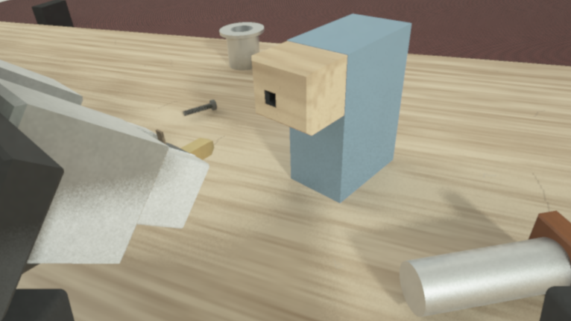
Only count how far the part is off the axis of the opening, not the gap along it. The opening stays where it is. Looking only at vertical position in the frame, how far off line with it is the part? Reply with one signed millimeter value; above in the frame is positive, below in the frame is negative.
-4 mm
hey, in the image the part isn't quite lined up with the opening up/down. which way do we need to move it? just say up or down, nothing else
up
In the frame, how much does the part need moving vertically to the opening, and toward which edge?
4 mm, toward the top edge
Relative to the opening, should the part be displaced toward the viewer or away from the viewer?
Toward the viewer
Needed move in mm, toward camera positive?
5 mm
